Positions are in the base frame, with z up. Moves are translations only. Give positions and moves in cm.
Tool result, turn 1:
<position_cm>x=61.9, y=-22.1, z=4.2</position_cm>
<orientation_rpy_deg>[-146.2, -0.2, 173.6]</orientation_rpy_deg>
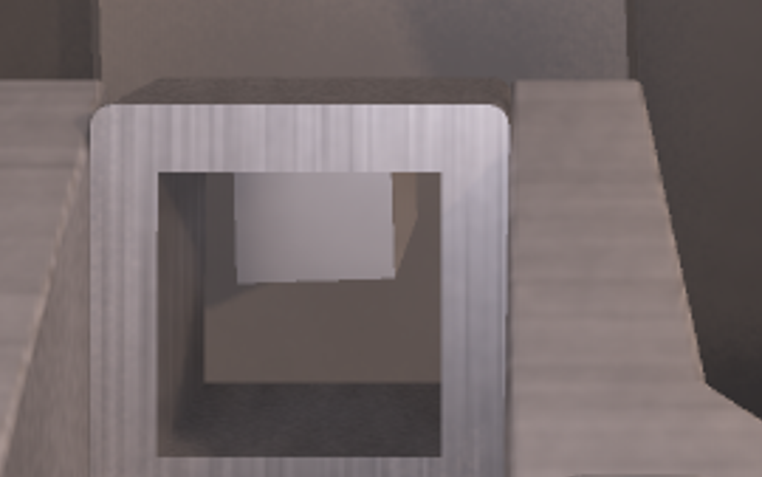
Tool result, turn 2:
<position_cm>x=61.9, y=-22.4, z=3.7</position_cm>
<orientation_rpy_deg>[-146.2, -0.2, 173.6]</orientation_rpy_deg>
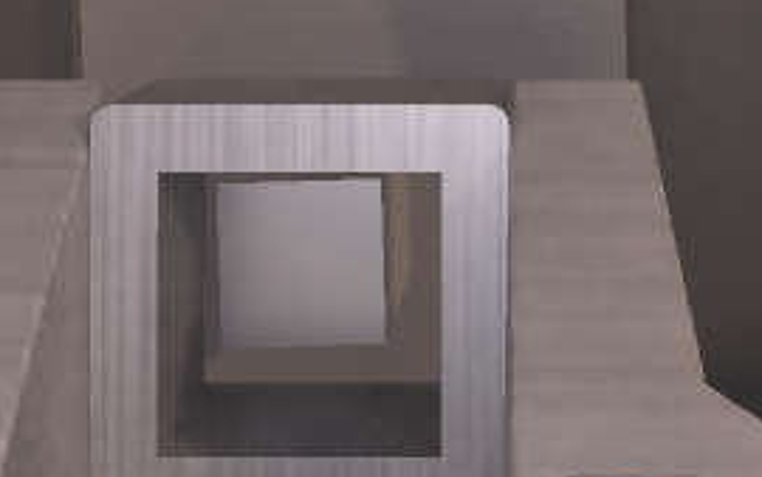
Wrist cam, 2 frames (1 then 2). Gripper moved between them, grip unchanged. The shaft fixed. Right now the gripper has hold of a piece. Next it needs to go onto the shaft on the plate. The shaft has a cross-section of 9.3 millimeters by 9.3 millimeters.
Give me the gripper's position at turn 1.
x=61.9, y=-22.1, z=4.2
